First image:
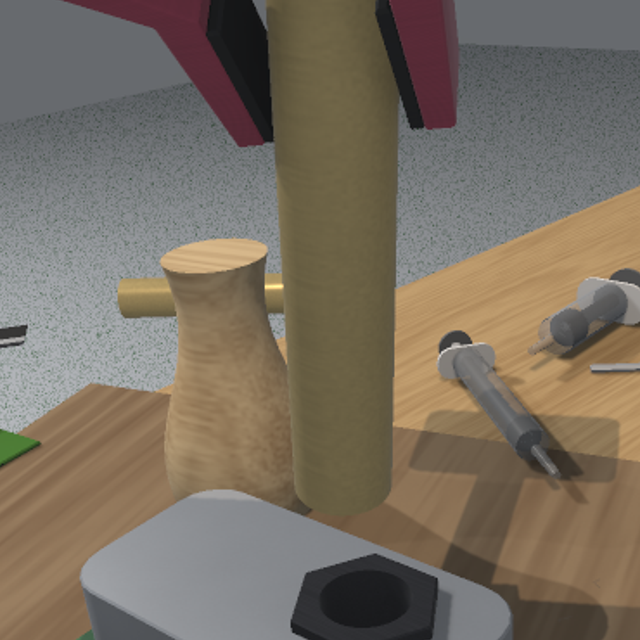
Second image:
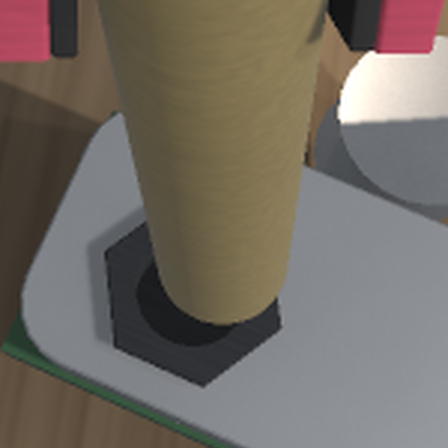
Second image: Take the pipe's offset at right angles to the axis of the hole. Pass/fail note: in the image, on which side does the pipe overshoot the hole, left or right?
Right
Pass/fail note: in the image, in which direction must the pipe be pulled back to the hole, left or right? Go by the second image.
Left
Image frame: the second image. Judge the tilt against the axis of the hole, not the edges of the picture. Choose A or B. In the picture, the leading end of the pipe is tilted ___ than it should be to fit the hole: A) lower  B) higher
A
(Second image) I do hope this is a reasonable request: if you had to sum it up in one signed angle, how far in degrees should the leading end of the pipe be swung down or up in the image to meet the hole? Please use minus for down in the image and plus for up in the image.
+8°
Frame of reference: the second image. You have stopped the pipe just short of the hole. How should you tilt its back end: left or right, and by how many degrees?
Right, 6°
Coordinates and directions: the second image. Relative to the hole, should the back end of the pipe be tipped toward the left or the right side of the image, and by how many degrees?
Toward the right side, 6 degrees
